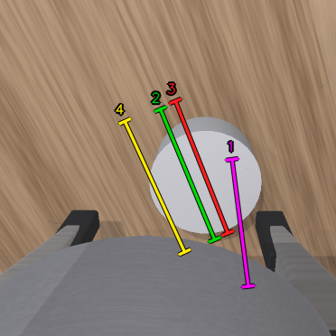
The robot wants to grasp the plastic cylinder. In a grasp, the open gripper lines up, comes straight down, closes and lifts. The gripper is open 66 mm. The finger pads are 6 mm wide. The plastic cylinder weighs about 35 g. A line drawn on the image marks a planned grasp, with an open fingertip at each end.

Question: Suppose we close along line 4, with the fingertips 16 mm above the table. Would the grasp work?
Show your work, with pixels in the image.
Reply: Open fingertips: (124, 121) and (184, 252)
Way in: clear.
The fingers overlap it by 8 mm from their tips.
They only catch its edge, so the first finger pushes it aside.
Answer: No.
